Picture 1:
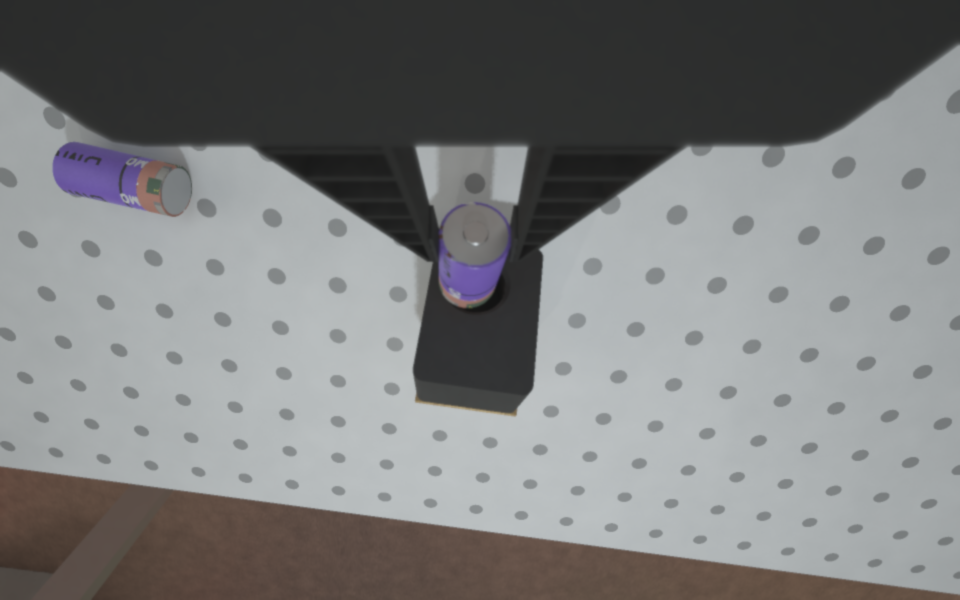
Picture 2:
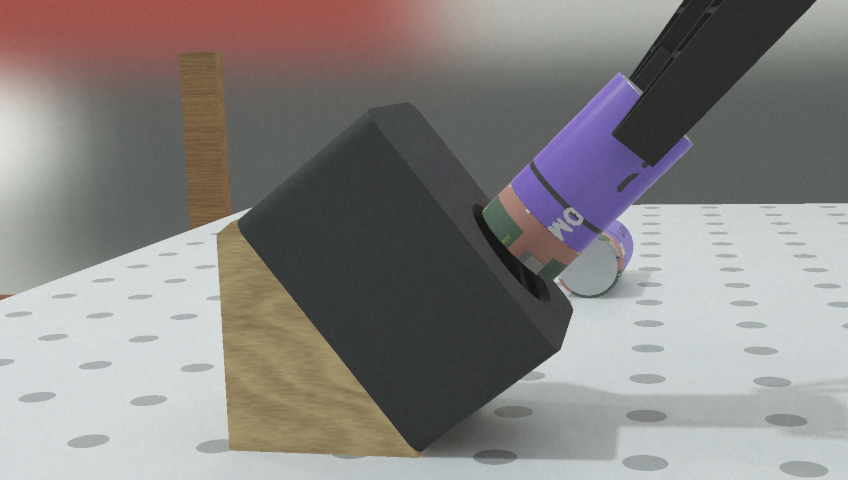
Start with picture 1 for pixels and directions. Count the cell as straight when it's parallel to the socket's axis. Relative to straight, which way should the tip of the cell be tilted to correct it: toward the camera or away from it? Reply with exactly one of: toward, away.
toward
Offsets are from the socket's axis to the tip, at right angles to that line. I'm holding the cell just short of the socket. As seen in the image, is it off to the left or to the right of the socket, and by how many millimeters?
To the left, 4 mm
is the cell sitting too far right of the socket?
no
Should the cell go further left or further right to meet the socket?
right
